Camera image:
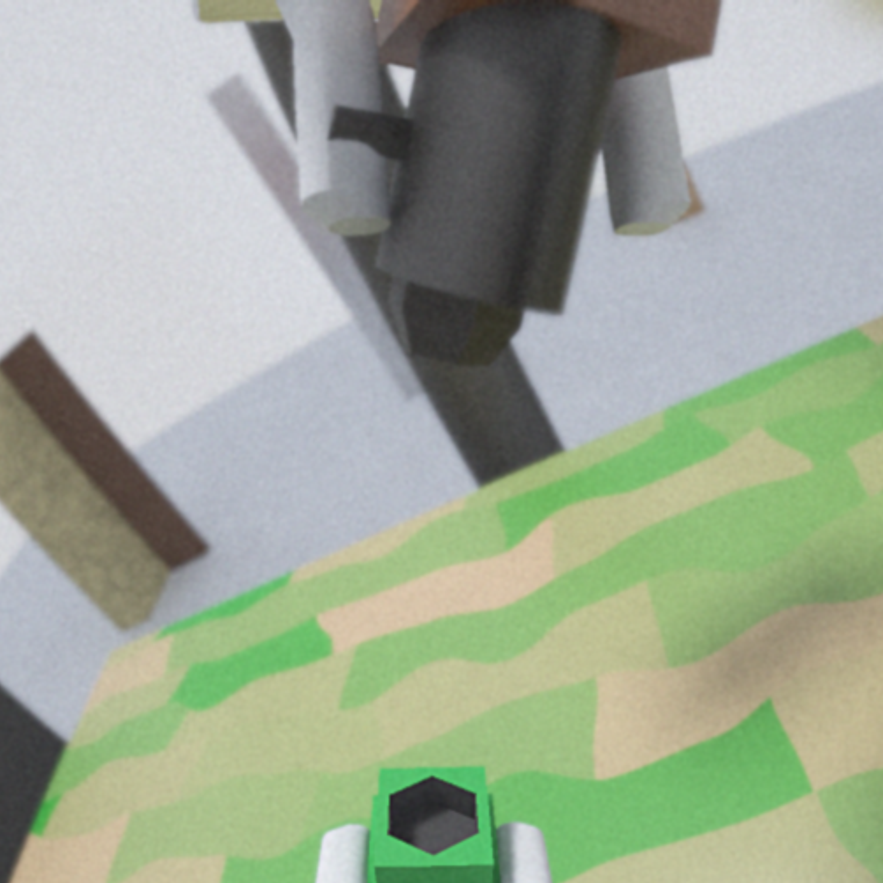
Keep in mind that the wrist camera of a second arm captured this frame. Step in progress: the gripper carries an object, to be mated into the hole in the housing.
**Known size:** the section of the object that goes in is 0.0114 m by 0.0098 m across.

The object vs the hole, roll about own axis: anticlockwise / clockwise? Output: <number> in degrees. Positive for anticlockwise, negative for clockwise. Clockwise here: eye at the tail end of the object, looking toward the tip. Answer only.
12.0

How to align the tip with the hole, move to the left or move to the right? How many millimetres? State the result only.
left, 2 mm

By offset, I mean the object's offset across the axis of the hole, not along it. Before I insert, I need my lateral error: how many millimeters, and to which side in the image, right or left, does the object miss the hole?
2 mm, right

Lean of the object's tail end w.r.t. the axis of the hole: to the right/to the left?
right

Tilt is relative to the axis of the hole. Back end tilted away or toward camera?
away

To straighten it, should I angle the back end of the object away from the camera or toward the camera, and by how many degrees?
Toward the camera, 8.0 degrees

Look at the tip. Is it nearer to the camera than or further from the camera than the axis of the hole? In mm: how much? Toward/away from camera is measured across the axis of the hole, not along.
0 mm
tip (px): (445, 355)
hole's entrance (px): (432, 813)
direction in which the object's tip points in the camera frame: [-0.19, 0.91, 0.38]
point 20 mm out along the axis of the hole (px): (431, 703)
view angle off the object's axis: 81.1°
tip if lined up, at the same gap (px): (424, 356)
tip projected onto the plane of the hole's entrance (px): (445, 812)
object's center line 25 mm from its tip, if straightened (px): (441, 45)
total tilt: 14.2°
